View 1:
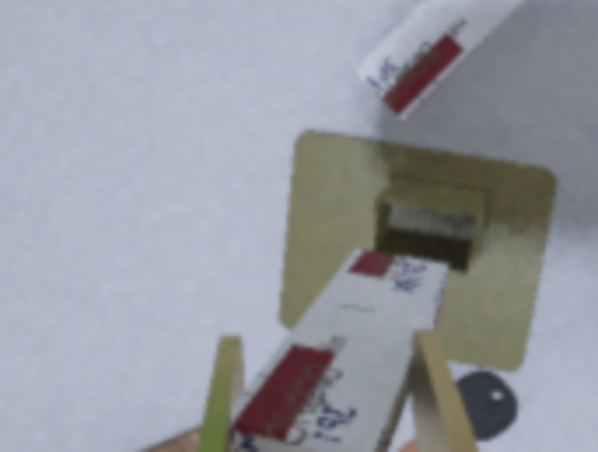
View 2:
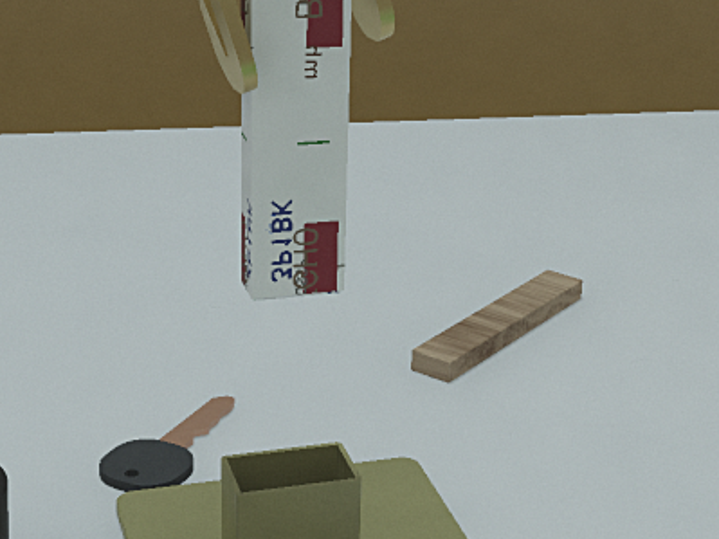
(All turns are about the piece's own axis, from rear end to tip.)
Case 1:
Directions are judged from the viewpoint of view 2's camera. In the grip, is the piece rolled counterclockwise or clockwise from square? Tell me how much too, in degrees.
Clockwise, 6.7°
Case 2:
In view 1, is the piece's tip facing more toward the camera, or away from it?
Away
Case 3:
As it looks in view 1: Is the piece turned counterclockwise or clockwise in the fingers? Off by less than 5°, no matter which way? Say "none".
Clockwise
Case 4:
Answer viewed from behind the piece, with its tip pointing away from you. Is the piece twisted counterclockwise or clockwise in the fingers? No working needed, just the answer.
Clockwise
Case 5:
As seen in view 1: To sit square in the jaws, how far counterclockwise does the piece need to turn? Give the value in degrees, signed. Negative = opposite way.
6.7
